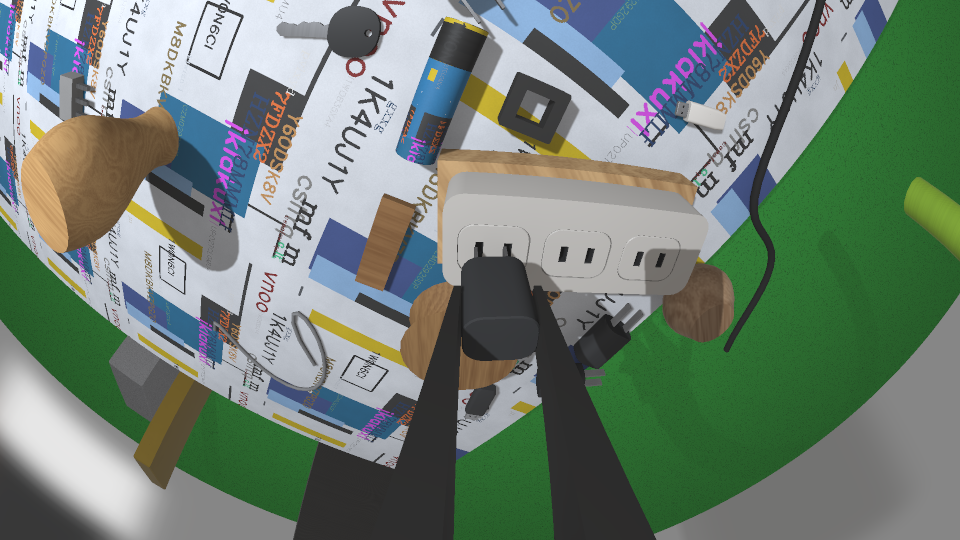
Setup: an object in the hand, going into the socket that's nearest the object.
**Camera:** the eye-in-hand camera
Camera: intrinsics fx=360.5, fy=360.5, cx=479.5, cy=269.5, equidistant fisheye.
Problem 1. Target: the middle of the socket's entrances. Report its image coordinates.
[493, 250]
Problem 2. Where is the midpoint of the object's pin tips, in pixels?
[490, 252]
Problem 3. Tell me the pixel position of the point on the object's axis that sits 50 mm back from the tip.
[499, 332]
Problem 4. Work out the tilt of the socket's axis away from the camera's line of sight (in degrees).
32°
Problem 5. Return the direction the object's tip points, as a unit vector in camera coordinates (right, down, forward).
[-0.04, -0.57, 0.82]
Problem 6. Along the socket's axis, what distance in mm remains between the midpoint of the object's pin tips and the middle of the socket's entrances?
0 mm
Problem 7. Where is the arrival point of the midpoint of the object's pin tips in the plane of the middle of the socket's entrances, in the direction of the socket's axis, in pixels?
[489, 251]
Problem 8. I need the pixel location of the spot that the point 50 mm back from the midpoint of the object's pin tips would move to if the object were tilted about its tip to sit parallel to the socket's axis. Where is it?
[493, 332]
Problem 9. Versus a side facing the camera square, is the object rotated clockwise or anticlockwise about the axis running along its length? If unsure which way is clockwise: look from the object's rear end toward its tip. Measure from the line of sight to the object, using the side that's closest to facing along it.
clockwise
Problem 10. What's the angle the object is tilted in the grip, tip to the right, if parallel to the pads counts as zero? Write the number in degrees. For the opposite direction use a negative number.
-2
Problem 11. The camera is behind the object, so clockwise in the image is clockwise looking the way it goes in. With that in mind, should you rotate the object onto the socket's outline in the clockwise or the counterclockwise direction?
Rotate it in the clockwise direction.
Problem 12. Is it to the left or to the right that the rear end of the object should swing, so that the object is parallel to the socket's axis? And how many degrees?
left, 2°
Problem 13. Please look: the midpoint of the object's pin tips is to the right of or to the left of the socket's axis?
left
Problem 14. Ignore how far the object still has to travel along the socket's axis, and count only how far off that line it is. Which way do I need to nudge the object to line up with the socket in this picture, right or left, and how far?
Right, 1 mm
